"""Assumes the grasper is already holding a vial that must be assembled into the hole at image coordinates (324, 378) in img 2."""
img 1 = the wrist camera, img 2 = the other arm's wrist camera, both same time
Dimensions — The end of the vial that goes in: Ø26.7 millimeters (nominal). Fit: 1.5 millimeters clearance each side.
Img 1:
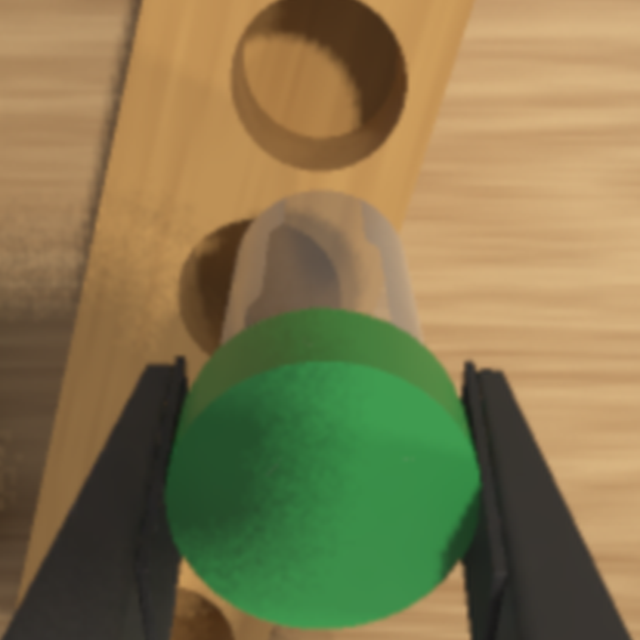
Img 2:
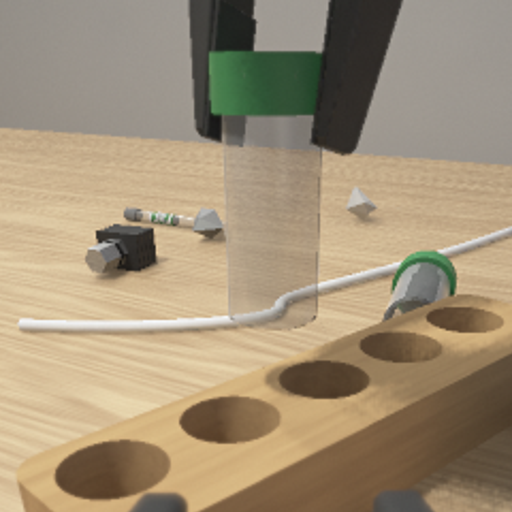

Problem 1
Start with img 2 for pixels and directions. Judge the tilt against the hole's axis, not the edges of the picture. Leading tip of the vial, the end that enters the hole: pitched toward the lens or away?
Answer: Toward the lens
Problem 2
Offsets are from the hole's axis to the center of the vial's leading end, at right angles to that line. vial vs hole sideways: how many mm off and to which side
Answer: 16.1 mm, left
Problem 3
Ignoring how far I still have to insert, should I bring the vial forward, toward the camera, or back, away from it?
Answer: I should bring it back.
